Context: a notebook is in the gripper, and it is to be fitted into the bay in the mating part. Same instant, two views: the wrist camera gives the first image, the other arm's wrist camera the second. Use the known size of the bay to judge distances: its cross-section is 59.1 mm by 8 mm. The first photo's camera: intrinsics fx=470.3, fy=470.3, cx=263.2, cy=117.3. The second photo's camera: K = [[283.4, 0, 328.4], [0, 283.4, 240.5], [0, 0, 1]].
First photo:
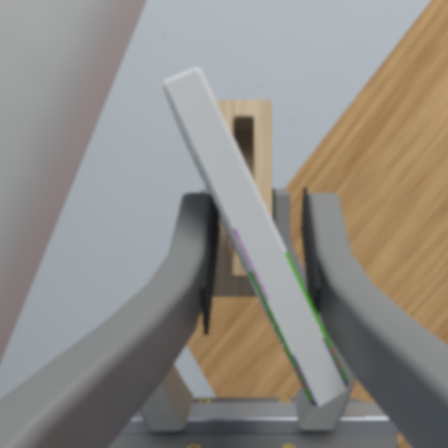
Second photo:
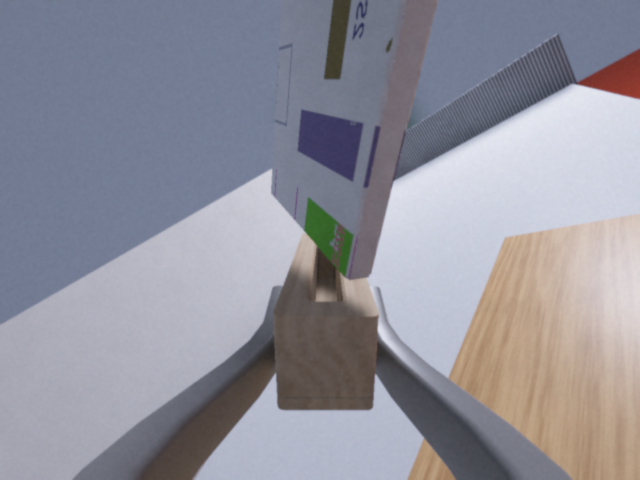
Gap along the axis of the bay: 12.6 mm

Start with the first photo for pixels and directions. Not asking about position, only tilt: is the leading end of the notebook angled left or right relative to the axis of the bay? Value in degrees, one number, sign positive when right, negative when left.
-8
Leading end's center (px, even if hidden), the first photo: [225, 203]
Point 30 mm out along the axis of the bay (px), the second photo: [327, 164]
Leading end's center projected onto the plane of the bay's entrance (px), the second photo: [308, 265]

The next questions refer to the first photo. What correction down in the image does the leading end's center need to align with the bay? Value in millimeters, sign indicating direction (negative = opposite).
-6.0

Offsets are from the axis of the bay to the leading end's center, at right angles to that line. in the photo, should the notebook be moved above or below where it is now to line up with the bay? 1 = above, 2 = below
1
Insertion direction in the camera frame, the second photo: [-0.01, 0.97, 0.26]

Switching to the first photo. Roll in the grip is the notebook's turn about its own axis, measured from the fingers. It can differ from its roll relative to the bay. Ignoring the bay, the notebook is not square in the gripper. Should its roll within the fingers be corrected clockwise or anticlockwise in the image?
Clockwise

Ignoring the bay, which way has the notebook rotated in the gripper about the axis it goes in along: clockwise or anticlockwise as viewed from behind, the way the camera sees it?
anticlockwise
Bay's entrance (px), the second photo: [326, 259]
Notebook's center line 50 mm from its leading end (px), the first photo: [236, 215]
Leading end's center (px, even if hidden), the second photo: [308, 224]
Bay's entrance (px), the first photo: [242, 192]

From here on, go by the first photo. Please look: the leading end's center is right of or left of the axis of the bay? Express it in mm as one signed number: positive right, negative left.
-5.5

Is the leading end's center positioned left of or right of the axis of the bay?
Left

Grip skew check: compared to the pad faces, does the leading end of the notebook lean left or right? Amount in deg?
Left, 8°
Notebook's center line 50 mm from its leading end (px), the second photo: [333, 18]
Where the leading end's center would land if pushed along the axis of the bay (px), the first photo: [227, 208]

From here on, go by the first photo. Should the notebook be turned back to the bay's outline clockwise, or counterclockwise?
clockwise

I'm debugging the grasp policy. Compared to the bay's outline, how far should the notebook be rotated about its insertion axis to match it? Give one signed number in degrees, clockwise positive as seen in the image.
27°
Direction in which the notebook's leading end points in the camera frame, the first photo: [-0.14, 0.12, 0.98]

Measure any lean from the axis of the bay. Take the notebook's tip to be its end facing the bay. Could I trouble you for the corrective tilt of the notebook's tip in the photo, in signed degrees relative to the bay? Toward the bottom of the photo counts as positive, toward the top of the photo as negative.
+11°
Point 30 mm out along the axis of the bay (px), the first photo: [239, 176]
